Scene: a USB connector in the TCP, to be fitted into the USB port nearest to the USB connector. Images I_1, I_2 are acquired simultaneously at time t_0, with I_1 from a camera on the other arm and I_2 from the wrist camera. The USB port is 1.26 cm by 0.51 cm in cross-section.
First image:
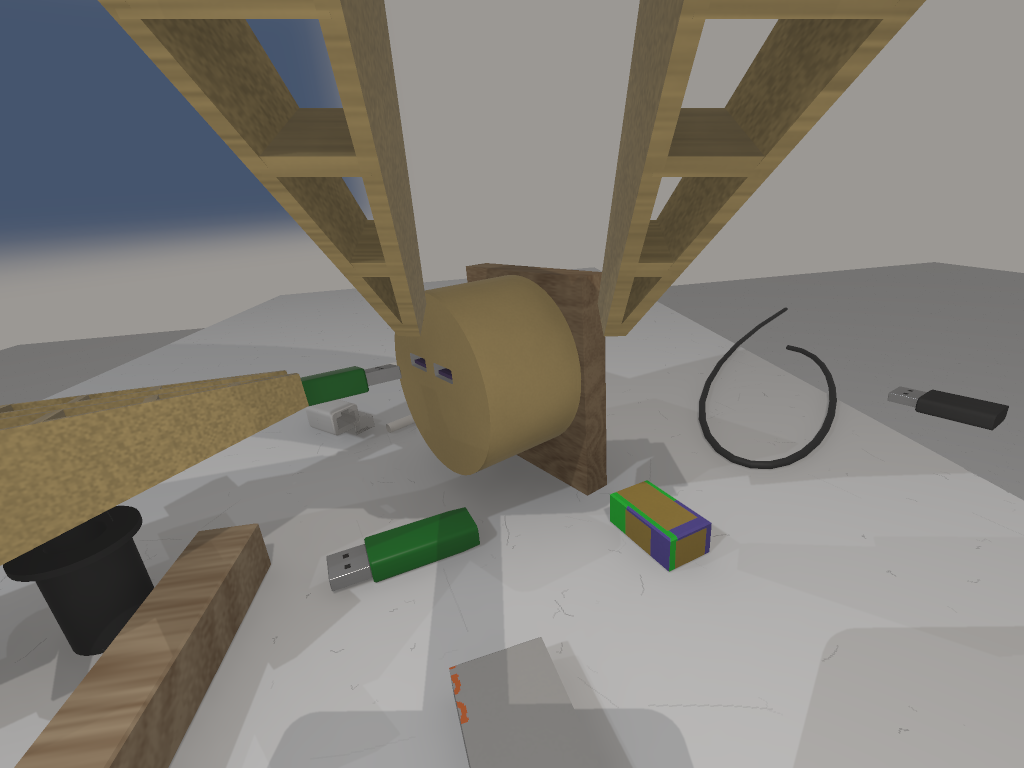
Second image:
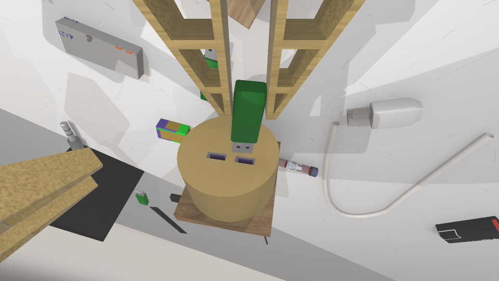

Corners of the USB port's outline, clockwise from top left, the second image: [236, 155], [255, 158], [254, 164], [234, 162]
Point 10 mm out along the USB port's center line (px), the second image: [244, 150]

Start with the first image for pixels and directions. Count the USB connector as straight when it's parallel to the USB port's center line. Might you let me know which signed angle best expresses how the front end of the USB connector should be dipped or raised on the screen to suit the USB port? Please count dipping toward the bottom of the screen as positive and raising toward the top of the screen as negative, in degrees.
-3°

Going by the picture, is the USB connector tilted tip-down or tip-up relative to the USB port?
tip-down

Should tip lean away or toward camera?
away

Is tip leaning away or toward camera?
toward
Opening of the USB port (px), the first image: [418, 362]

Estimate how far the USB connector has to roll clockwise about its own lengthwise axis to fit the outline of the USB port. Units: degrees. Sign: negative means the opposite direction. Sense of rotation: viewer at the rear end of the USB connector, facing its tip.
+10
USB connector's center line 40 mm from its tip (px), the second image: [249, 98]
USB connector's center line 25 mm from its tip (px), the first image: [323, 387]
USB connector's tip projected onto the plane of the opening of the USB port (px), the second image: [242, 159]

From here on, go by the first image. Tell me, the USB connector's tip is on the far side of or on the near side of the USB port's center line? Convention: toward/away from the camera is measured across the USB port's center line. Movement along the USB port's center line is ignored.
Near side

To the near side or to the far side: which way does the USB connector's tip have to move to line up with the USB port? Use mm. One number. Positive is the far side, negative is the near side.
+1.5
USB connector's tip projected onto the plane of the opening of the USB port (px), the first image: [420, 364]
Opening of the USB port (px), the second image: [245, 160]

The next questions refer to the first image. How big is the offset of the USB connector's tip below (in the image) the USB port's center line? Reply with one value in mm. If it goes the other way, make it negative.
+0.9

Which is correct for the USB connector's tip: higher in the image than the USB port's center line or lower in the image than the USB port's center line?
Lower
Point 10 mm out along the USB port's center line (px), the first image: [393, 369]
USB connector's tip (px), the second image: [242, 150]
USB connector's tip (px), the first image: [396, 370]

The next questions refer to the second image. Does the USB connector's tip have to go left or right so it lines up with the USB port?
Right

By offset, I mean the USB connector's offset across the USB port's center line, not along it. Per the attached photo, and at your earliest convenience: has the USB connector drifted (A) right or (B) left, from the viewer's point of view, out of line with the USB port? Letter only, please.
B
